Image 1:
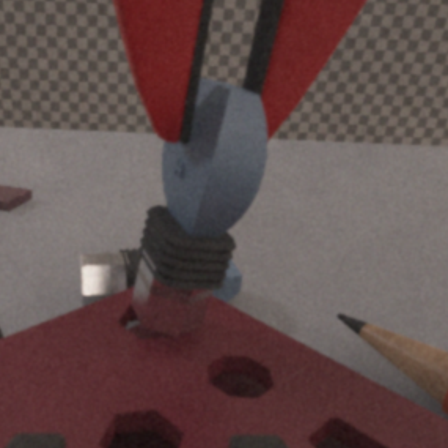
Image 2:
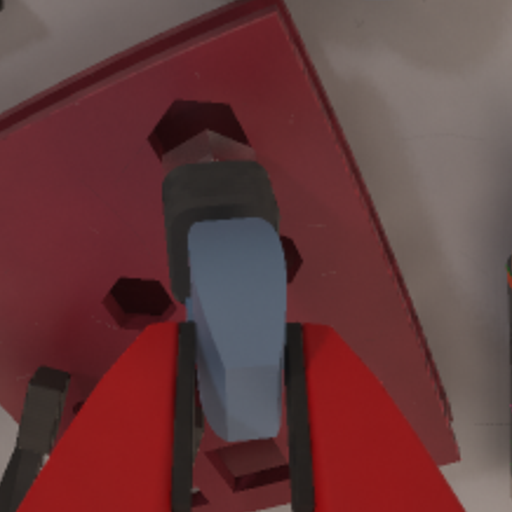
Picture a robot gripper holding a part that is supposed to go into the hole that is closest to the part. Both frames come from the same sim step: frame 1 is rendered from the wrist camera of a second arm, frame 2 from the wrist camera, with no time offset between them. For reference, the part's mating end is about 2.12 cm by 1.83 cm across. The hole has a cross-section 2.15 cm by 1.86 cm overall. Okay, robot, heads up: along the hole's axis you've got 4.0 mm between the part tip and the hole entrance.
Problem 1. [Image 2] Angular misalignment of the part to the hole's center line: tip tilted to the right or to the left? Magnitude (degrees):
Left, 10°

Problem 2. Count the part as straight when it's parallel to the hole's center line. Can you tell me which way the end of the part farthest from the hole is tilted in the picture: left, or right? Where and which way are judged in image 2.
Right

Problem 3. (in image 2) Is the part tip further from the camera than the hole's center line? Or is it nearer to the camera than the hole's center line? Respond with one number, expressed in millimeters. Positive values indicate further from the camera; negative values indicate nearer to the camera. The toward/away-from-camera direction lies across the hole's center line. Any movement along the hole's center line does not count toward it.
4.4

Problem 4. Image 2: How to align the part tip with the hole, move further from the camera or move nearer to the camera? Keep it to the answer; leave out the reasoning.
Nearer
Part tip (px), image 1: [165, 316]
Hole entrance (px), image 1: [153, 319]
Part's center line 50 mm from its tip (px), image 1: [214, 141]
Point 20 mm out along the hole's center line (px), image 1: [156, 258]
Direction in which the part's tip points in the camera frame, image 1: [-0.21, 0.87, 0.45]
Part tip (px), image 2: [208, 172]
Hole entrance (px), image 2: [199, 142]
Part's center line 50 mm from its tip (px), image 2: [240, 343]
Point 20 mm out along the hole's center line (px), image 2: [189, 191]
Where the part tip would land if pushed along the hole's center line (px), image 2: [210, 163]
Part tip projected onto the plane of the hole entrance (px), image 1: [164, 327]

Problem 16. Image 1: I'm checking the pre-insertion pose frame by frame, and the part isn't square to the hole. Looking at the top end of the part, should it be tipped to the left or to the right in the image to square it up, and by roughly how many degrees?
To the left, about 10°
